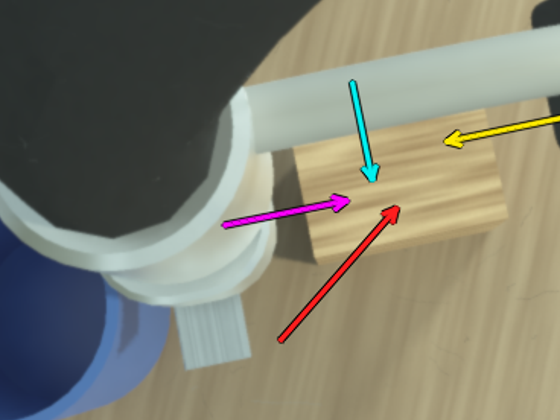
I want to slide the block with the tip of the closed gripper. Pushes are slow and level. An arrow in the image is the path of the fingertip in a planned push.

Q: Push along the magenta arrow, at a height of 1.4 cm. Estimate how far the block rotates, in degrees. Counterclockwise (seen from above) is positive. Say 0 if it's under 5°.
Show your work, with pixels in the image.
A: The push goes from [224, 225] to [346, 200].
In the image, it goes mostly right.
The center of mass is at [396, 187].
The push's line passes through the center of mass.
Pushing right, through the center of mass, slides it with almost no turn.
Answer: 0
